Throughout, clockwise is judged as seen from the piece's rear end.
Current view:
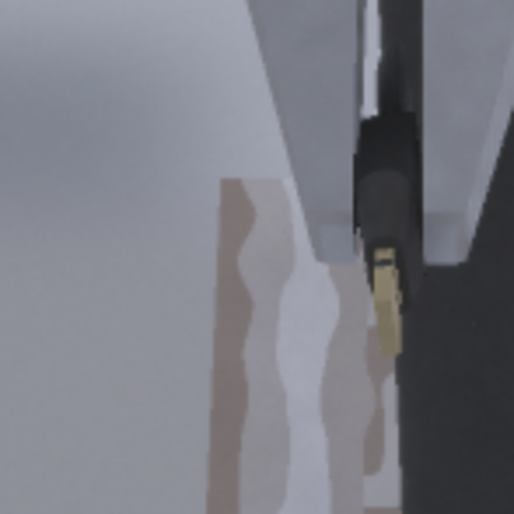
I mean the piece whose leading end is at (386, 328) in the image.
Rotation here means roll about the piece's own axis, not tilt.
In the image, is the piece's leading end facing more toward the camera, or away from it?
toward

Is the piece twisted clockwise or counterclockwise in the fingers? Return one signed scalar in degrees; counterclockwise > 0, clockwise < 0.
-7
